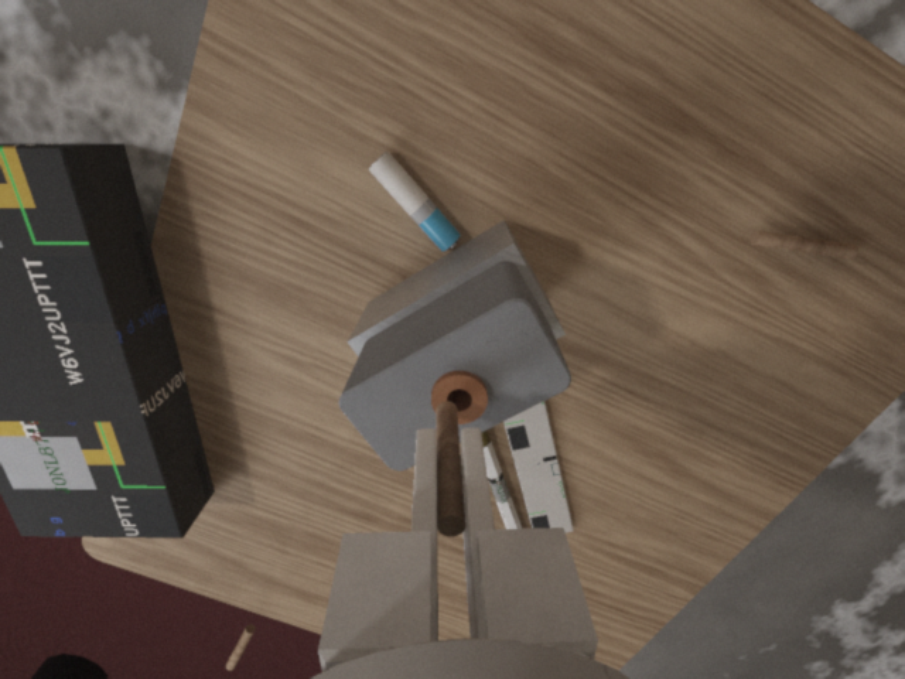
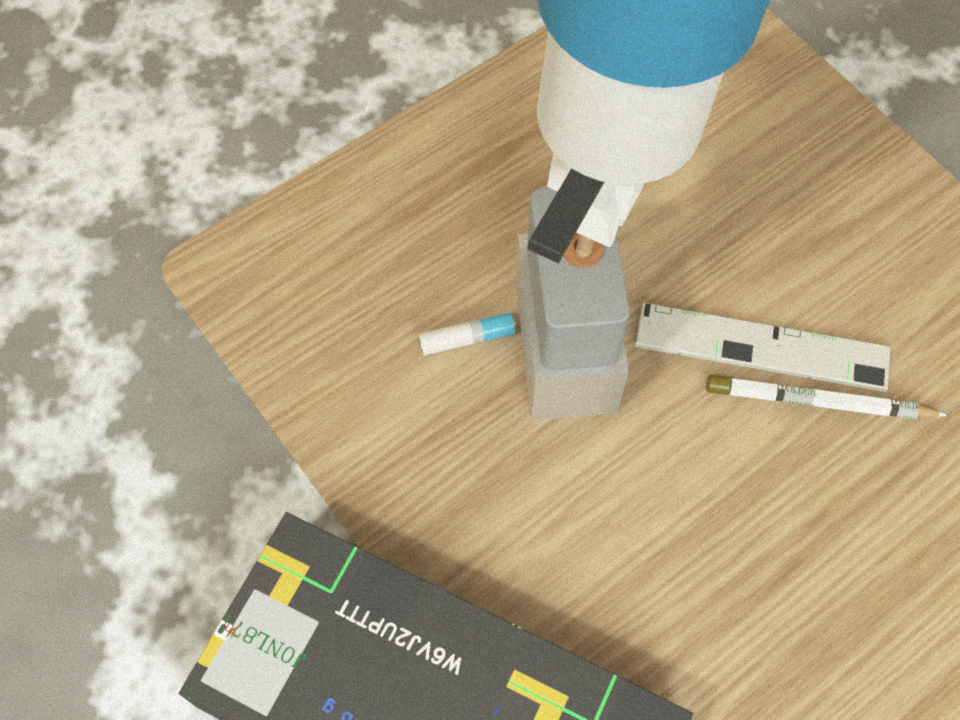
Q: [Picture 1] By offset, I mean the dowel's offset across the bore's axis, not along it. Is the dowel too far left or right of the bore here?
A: left
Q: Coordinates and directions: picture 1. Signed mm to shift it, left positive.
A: -3.5 mm
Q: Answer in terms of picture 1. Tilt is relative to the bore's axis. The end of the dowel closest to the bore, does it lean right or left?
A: It leans left.
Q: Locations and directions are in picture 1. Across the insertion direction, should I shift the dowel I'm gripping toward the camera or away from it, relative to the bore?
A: I should shift it toward the camera.
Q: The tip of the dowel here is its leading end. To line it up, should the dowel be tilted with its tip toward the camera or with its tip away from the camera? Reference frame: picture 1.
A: Tilt it 2° with its tip away from the camera.
